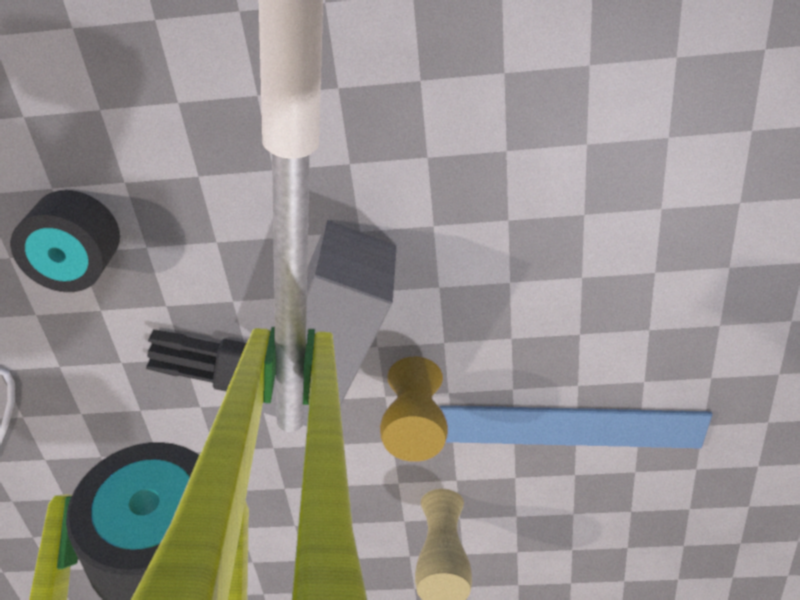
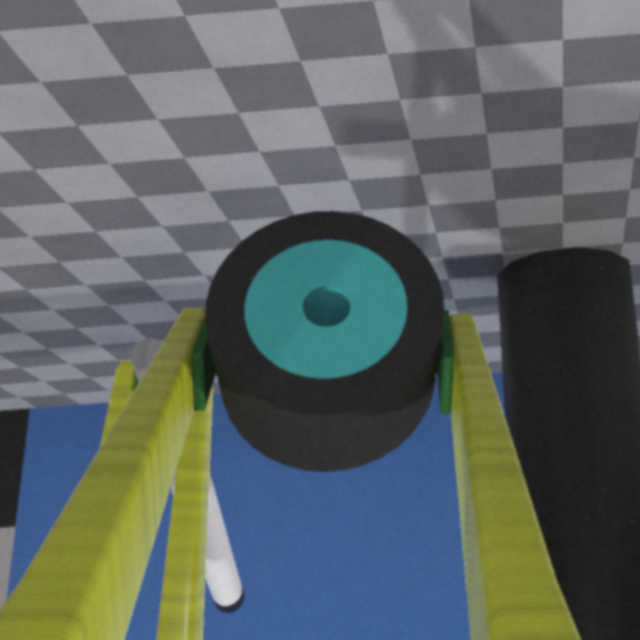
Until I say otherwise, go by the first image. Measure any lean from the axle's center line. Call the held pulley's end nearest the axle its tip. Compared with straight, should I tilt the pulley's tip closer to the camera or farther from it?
Farther from the camera.
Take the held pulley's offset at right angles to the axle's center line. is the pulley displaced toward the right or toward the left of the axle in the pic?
toward the left
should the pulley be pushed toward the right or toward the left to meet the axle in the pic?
toward the right
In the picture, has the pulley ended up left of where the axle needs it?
Yes
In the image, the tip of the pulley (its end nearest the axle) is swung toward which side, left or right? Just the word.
left
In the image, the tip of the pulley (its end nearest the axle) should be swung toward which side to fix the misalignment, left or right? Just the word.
right
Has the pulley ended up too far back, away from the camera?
No
